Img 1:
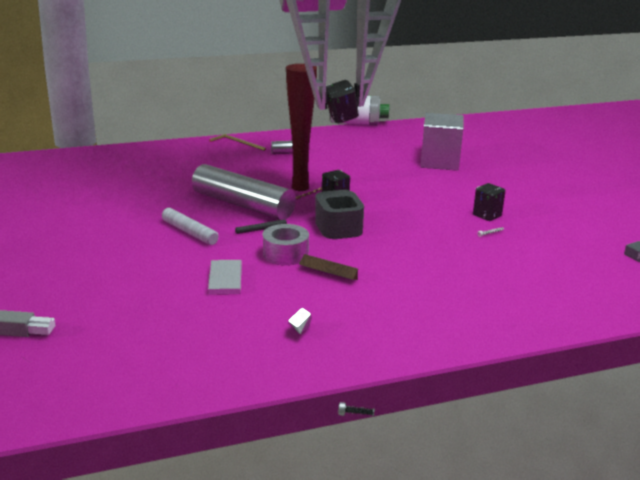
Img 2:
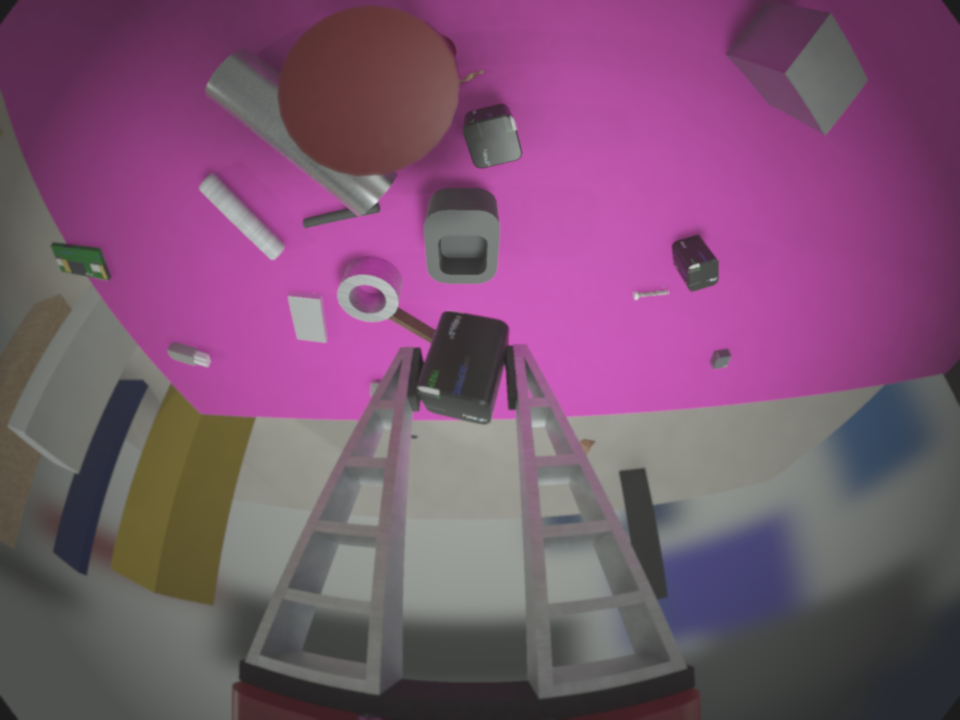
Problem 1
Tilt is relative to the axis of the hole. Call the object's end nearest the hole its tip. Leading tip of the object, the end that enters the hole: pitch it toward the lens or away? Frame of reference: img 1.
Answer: Toward the lens
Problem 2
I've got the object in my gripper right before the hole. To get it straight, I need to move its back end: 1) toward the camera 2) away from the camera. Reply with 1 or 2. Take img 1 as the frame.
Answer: 2
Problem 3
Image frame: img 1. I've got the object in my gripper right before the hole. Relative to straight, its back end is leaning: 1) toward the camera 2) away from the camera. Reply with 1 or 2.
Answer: 1
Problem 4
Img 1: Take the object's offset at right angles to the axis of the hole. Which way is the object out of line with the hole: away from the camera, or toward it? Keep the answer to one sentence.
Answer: It is out of line away from the camera.
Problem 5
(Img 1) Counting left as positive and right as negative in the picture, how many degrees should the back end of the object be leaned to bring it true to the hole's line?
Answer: -10°
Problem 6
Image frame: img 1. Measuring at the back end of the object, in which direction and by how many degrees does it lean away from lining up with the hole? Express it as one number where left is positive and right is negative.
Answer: +10°
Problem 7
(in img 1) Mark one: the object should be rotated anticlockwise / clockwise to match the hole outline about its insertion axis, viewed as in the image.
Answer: clockwise
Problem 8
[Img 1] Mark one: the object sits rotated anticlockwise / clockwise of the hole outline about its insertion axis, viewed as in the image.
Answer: anticlockwise
